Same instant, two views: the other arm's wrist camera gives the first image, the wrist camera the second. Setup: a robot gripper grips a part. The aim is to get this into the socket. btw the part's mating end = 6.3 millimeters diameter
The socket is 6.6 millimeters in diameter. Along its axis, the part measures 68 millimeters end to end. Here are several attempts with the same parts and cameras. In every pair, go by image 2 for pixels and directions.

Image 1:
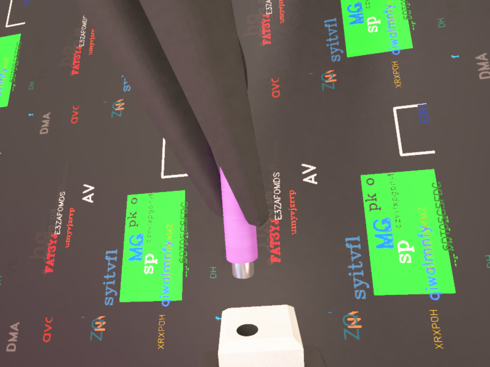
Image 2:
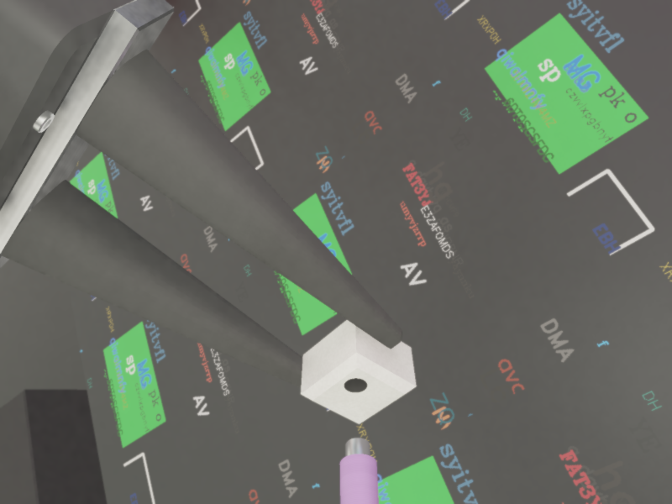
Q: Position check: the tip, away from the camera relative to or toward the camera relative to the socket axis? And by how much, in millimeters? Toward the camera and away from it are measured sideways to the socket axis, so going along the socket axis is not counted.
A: 0 mm
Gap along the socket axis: 18 mm

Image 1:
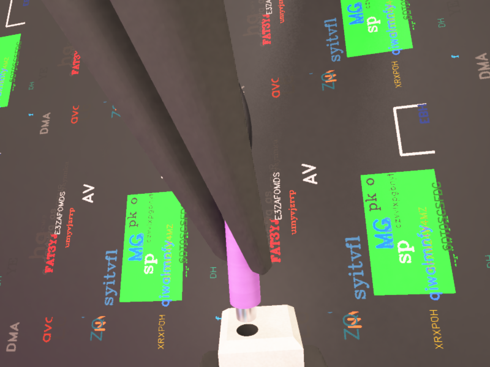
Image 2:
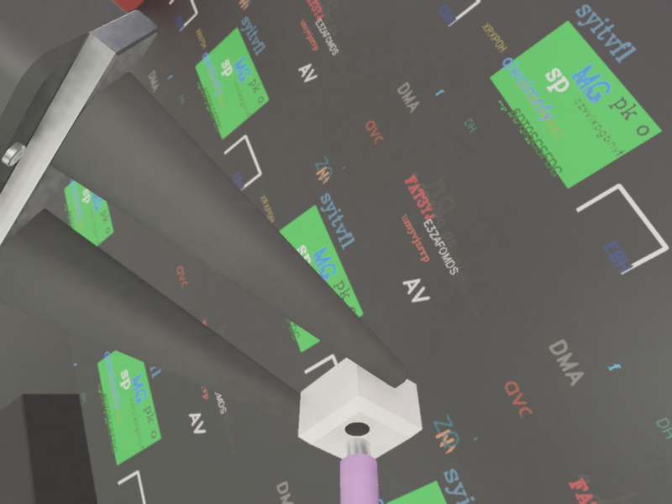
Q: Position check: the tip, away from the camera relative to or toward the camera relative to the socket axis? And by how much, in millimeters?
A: 0 mm
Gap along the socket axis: 4 mm

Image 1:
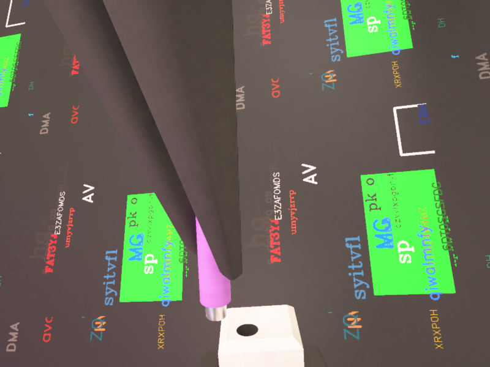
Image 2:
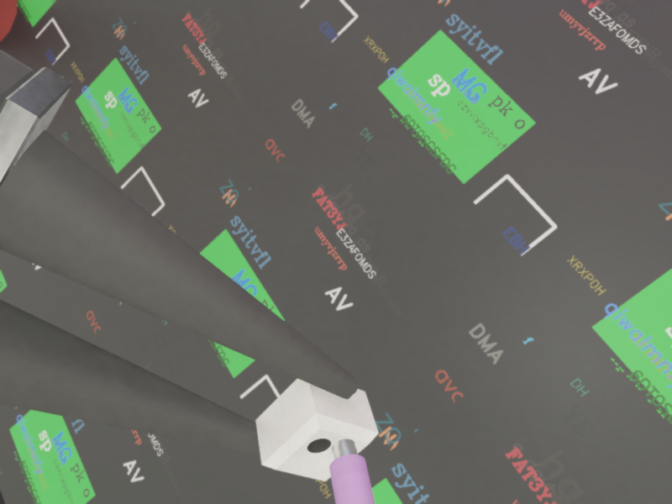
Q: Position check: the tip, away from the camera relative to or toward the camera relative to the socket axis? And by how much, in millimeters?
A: Toward, 6 mm
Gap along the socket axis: 6 mm

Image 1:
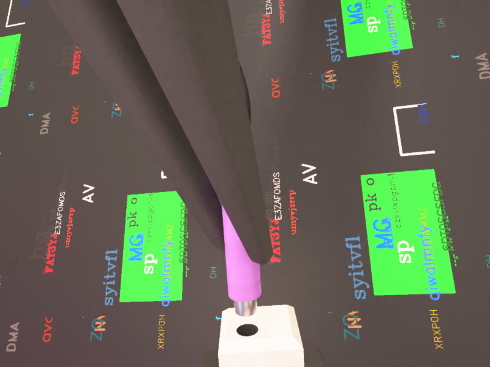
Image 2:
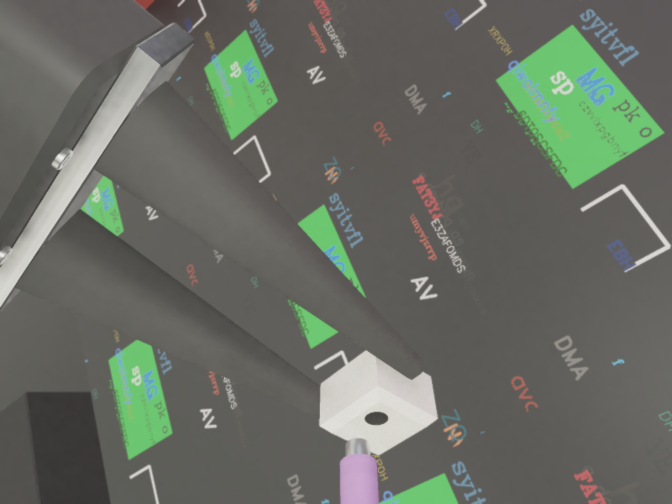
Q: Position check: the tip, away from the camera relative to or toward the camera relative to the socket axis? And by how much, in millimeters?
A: Toward, 5 mm
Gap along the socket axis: 10 mm

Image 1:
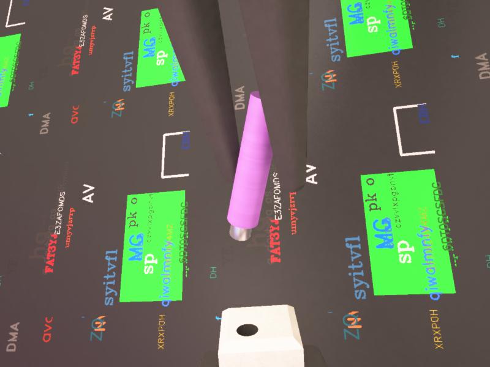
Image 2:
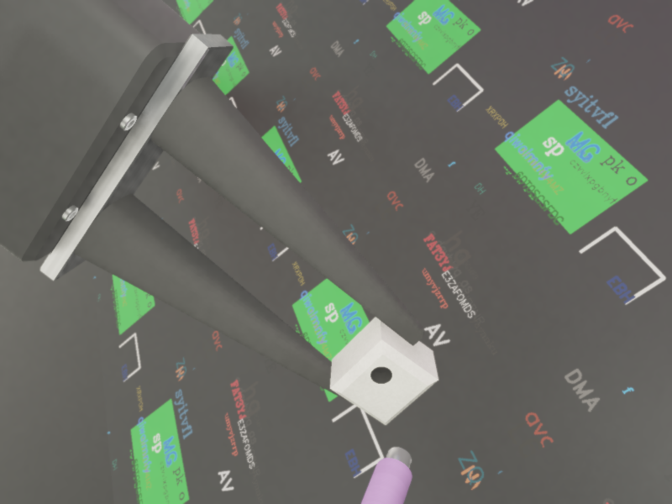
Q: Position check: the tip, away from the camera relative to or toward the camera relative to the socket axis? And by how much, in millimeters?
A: Away, 3 mm
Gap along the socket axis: 29 mm

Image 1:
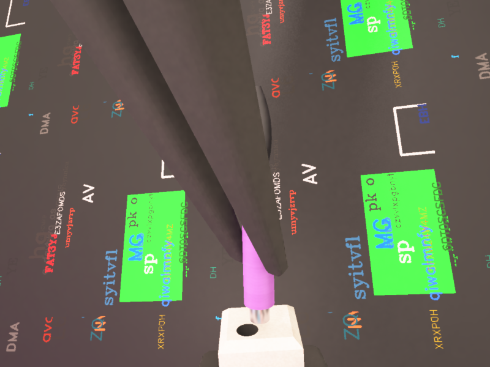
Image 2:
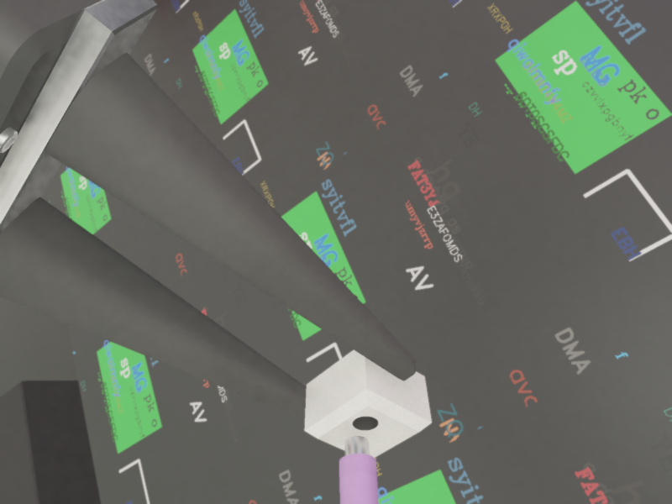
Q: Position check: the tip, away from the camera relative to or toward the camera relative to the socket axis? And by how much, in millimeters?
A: Away, 3 mm
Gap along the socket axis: 3 mm
